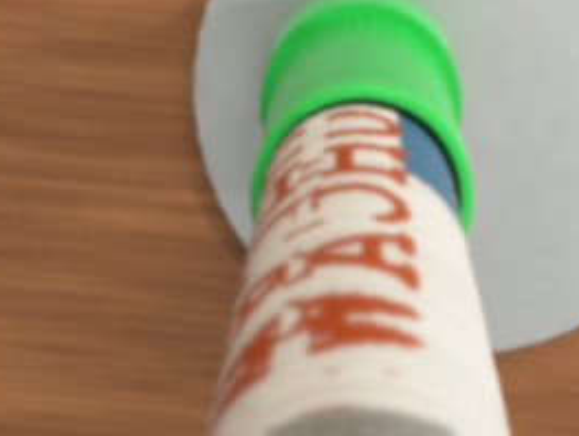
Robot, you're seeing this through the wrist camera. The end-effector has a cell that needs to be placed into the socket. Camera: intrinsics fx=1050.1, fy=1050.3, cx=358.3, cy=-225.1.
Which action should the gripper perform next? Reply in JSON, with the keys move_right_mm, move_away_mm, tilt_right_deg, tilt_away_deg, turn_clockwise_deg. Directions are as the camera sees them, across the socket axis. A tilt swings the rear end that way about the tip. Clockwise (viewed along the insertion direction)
{"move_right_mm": 0.4, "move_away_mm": 0.0, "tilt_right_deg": 0, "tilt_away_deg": 0, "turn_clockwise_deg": 0}
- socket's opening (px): (361, 198)
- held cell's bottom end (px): (357, 199)
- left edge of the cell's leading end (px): (262, 200)
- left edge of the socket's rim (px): (260, 199)
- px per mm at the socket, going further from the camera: 9.1
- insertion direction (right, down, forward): [0.00, 0.00, 1.00]
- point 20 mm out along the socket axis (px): (361, 287)
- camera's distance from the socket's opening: 12.5 cm
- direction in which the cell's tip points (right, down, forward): [0.00, 0.00, 1.00]
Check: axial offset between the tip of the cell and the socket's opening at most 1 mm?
yes
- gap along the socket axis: 0.2 mm
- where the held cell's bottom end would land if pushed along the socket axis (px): (357, 199)
